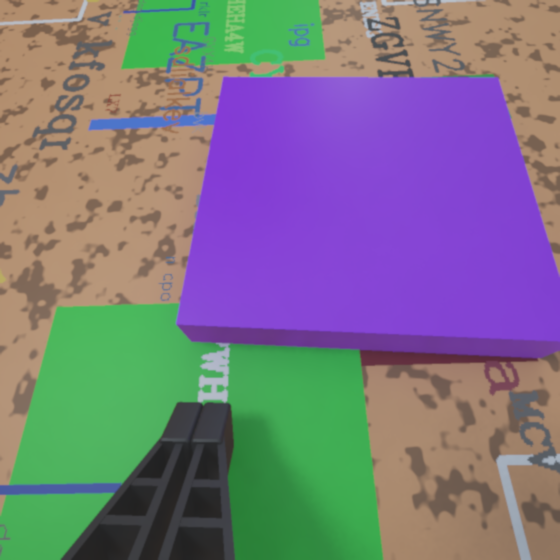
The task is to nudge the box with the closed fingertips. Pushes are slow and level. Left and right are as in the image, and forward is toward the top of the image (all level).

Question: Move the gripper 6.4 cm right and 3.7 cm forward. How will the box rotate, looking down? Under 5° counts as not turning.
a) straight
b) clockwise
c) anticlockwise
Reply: c
